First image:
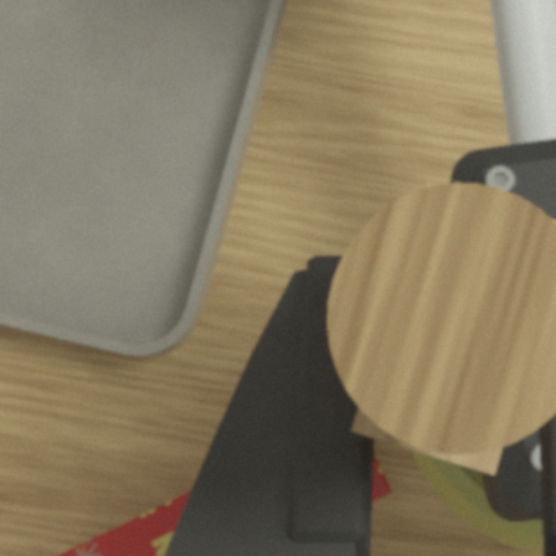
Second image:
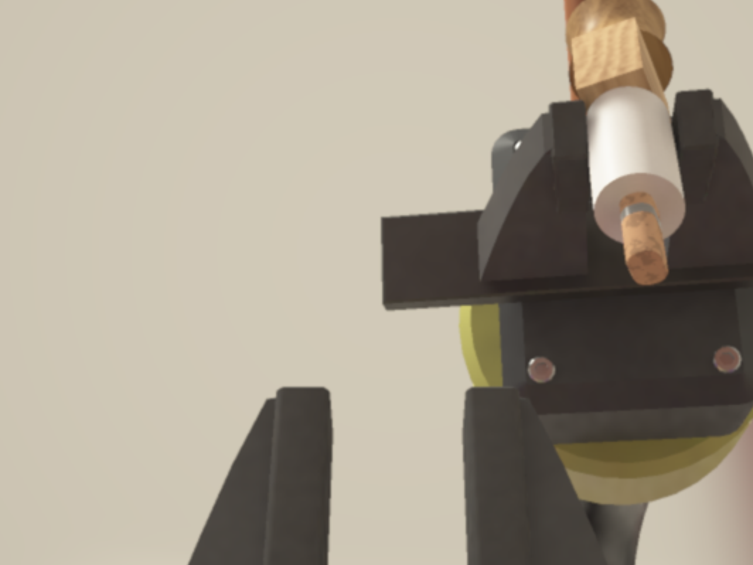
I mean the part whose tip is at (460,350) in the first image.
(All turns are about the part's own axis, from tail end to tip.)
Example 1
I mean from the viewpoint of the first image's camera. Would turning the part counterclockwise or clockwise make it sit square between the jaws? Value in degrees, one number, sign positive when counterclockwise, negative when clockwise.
17
